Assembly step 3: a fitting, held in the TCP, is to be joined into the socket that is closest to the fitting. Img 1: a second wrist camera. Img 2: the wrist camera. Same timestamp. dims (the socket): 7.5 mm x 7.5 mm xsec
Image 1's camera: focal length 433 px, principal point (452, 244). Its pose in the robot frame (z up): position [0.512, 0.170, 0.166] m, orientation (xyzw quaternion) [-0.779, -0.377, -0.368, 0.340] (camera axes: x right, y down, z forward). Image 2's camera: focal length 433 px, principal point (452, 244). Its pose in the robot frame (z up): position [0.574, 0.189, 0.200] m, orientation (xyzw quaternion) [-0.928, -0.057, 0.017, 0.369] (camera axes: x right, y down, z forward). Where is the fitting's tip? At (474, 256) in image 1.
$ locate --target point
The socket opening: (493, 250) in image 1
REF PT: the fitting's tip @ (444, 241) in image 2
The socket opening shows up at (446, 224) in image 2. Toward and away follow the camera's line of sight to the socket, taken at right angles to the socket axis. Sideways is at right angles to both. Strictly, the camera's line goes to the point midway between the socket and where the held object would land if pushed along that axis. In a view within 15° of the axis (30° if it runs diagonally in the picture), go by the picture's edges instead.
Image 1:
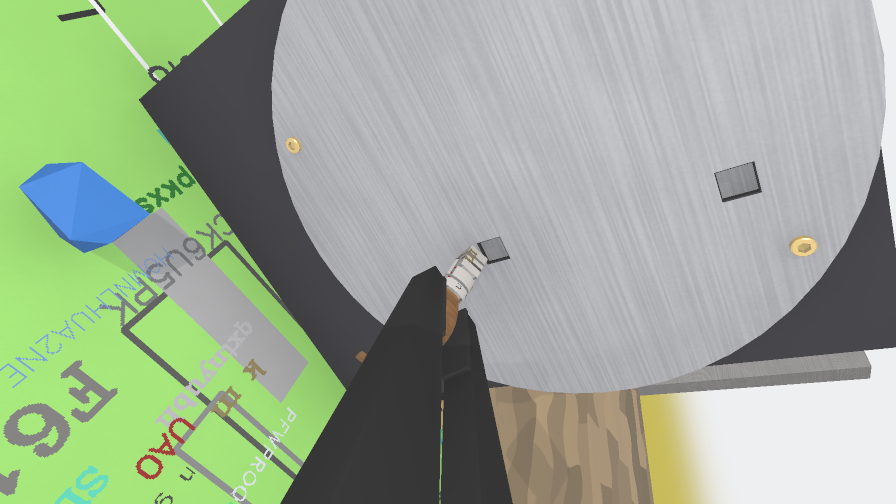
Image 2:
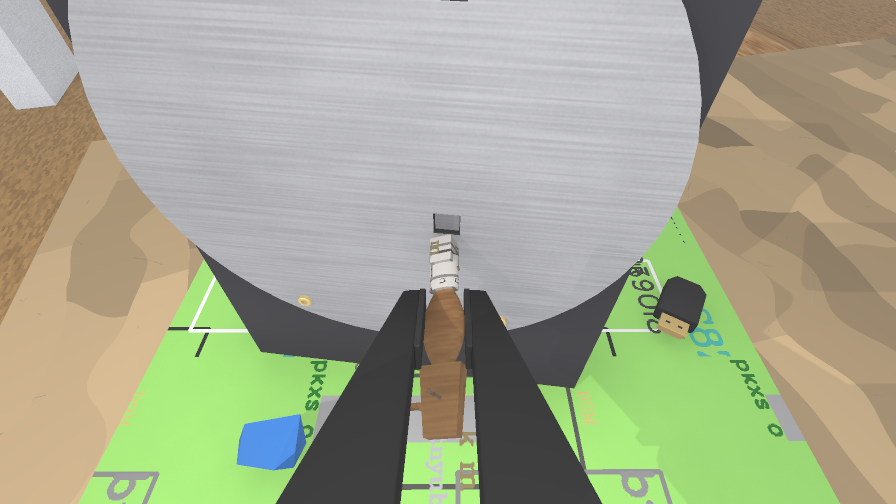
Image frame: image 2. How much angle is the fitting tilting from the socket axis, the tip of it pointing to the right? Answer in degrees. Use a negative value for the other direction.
-8
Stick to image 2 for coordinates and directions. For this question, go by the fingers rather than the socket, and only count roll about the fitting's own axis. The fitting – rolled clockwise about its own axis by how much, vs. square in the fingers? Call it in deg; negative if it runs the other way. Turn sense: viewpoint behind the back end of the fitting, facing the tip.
-21
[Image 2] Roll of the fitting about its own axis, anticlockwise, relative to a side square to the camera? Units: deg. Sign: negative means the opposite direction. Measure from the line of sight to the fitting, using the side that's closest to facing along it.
23
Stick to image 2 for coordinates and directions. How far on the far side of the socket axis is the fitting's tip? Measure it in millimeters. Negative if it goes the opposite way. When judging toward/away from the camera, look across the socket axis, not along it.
6
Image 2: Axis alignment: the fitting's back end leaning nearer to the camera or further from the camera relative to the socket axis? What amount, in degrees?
further, 10 degrees
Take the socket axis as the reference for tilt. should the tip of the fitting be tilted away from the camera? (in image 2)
yes
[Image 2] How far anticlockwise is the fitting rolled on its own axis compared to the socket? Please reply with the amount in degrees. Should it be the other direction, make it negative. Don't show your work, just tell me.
21
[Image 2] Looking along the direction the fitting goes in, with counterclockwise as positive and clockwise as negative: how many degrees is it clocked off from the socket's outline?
21°
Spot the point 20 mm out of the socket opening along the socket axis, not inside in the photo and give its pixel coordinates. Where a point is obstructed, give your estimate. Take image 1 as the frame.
(474, 287)
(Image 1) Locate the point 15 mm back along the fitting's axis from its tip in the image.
(453, 288)
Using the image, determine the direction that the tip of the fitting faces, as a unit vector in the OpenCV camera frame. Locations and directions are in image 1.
[0.43, -0.62, 0.66]
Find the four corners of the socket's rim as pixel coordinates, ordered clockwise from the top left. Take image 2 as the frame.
(434, 214), (459, 216), (458, 234), (434, 232)
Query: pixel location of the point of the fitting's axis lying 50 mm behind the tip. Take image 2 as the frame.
(442, 411)
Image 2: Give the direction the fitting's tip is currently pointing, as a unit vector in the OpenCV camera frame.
[0.00, -0.84, 0.54]
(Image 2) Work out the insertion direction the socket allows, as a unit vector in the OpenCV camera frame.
[0.12, -0.72, 0.68]
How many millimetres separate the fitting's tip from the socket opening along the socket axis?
1 mm
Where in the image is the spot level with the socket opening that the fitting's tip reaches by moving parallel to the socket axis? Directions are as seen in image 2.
(445, 239)
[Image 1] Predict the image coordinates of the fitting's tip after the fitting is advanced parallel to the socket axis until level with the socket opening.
(475, 254)
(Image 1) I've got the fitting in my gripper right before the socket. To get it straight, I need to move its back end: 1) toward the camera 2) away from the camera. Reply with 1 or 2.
1
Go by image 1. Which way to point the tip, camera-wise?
Away from the camera.
